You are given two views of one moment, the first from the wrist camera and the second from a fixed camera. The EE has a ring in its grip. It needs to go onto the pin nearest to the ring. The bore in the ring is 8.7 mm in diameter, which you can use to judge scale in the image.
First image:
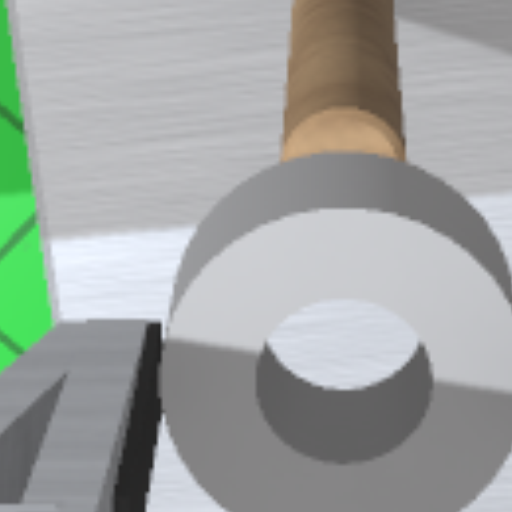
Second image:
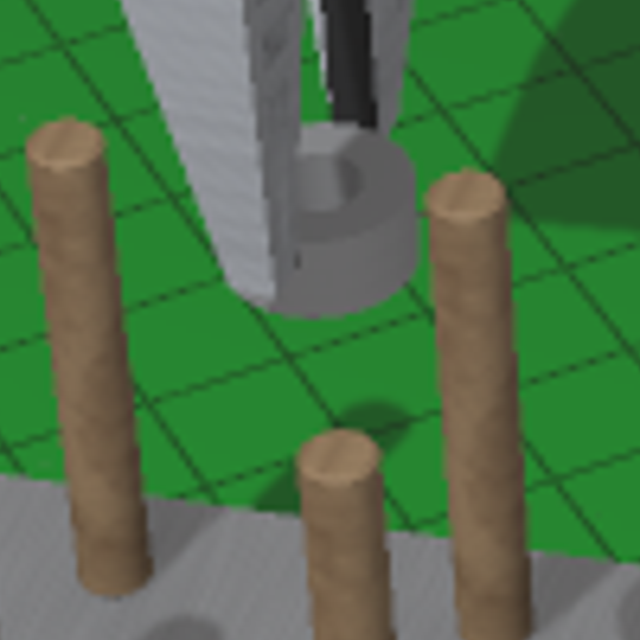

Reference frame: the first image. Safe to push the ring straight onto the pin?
Yes. It's lined up and straight, so slide it straight on.
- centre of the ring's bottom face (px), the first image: [343, 312]
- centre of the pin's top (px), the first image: [343, 171]
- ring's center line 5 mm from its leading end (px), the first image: [343, 352]
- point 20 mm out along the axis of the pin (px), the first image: [344, 296]
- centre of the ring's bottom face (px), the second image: [321, 259]
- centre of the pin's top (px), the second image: [338, 452]
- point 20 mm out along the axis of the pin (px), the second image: [323, 278]
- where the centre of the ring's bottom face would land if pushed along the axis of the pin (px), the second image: [338, 452]
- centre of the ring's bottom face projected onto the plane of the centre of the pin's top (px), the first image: [343, 171]
